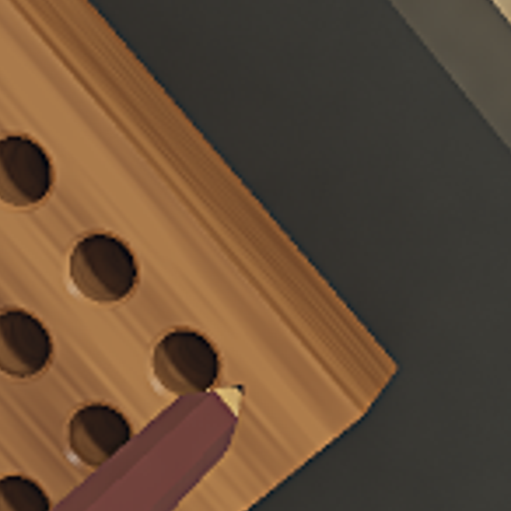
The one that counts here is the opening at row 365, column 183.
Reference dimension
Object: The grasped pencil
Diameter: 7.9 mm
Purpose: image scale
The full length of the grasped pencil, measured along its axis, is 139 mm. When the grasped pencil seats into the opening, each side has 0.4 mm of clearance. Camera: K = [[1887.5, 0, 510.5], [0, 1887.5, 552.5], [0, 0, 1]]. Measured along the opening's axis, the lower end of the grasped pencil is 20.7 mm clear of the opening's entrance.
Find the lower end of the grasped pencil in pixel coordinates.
(240, 387)

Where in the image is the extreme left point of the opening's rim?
(150, 364)

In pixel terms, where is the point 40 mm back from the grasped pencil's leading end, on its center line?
(139, 485)

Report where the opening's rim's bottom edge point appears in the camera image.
(185, 398)

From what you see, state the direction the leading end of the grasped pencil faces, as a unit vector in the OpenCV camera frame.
[0.11, -0.32, 0.94]

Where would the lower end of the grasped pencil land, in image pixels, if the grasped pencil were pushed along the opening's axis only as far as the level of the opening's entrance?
(280, 348)

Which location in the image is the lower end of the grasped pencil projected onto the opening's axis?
(135, 405)

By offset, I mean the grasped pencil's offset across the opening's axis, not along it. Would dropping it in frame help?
Yes

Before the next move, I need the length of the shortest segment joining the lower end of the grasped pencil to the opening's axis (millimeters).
13.1 mm
